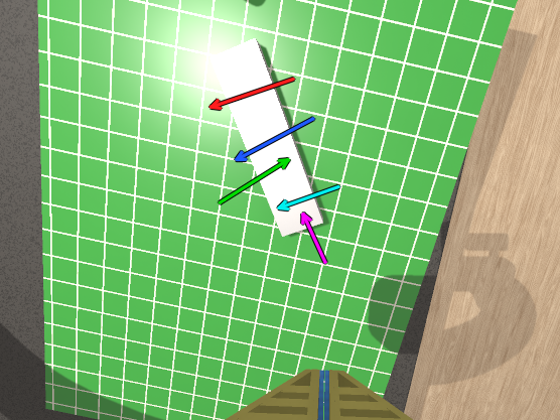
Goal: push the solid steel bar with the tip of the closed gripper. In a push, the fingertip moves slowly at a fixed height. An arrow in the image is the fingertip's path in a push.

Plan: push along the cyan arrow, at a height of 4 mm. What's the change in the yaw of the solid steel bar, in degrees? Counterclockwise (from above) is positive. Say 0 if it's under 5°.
-29
